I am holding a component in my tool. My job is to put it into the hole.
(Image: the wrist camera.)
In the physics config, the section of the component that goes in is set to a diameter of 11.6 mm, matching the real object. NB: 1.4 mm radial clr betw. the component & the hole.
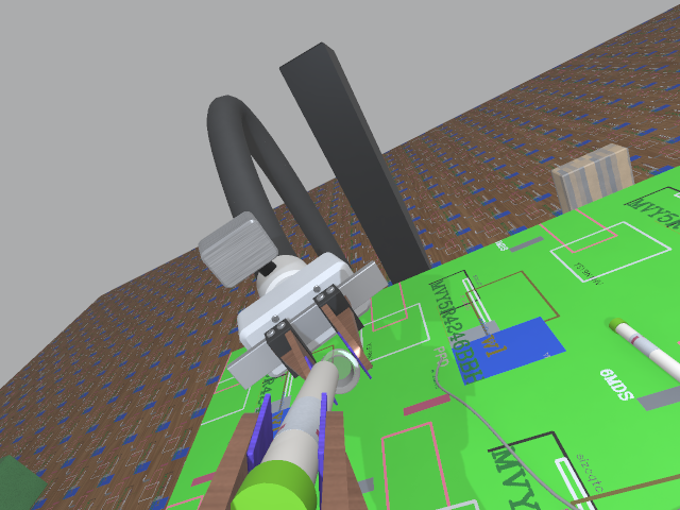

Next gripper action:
Swing the component's back end 3.3 degrees to the right and 9.8 degrees toward the top of the picture, pivoting on its tip. Move the component 5.8 mm to the right and 1.1 mm toward the bottom of the picture. Then guide it straight in.
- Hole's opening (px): x=339, y=371
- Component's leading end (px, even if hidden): x=324, y=374
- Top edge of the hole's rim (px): x=339, y=356
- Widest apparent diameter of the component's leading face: 26 px
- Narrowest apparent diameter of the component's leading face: 26 px
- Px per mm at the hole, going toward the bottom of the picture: 2.2
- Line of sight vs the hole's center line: 3.9 degrees

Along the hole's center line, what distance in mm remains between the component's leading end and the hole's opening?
Can't tell exactly when looking along the axis: probably 20 to 41 mm. A side view would settle it.
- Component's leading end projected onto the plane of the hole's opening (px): x=327, y=369
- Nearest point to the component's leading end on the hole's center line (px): x=339, y=377
